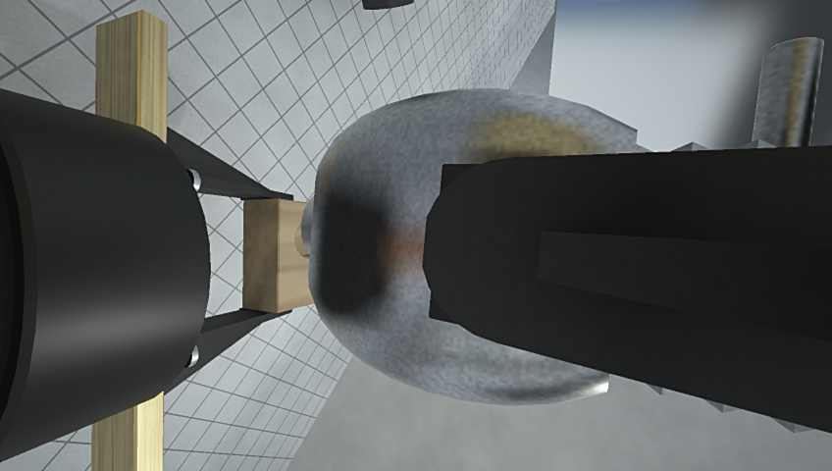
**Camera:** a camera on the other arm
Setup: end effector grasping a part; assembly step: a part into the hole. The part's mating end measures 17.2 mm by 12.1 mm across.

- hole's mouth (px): (314, 238)
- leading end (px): (341, 226)
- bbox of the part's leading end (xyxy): [301, 188, 373, 261]
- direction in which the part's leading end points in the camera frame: [-0.85, -0.10, 0.52]
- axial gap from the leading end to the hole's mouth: 49.1 mm
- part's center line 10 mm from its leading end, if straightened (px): (394, 225)
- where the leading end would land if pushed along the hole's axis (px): (167, 226)
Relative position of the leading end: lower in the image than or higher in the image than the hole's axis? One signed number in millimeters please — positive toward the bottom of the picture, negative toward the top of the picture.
-2.9
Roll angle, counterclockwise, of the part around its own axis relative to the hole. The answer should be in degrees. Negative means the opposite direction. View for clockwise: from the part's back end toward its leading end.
0
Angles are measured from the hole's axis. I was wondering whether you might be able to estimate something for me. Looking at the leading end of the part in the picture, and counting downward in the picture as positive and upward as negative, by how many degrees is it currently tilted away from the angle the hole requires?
-5°
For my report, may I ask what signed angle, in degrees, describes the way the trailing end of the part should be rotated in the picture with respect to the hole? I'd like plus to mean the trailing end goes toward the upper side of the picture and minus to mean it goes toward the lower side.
+5°
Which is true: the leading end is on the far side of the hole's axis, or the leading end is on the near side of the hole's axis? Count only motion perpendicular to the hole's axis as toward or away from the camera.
near side
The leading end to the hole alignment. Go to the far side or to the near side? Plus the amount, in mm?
far side, 47.5 mm
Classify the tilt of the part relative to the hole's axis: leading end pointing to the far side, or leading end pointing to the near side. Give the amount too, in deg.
far side, 6°
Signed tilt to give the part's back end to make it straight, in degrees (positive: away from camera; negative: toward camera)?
+6°
